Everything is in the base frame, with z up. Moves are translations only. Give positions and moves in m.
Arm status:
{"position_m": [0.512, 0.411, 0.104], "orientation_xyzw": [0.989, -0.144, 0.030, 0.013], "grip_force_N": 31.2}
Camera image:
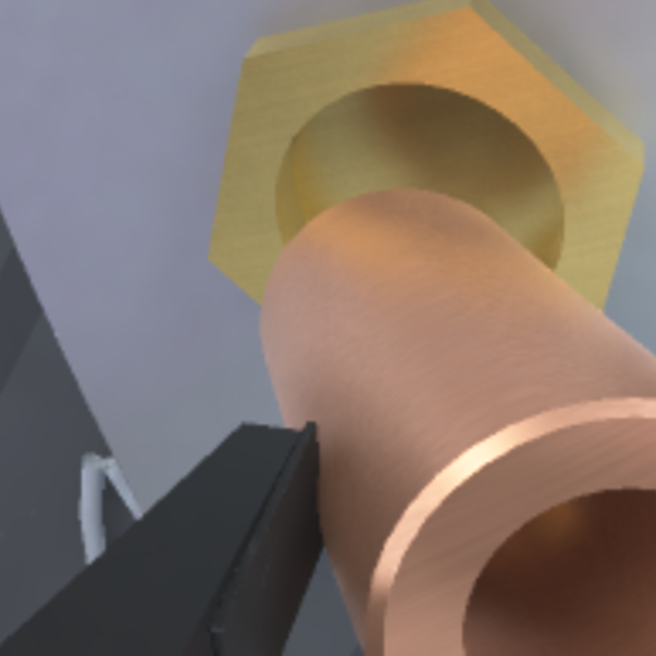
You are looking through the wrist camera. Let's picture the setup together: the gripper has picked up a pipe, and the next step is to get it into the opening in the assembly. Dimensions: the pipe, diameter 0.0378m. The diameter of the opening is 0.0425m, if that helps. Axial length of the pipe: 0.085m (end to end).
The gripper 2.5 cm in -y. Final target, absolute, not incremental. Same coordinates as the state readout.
[0.512, 0.386, 0.104]
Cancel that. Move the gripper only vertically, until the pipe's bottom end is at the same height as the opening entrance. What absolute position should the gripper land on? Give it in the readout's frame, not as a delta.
[0.512, 0.411, 0.082]
